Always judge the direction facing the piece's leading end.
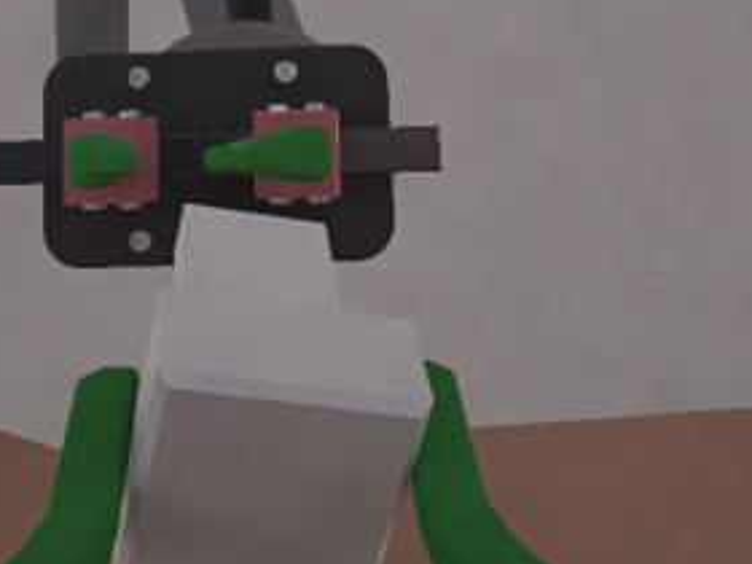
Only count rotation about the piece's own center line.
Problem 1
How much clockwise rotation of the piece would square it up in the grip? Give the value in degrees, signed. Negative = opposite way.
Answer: 13

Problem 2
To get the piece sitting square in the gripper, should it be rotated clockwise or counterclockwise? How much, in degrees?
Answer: 13° clockwise
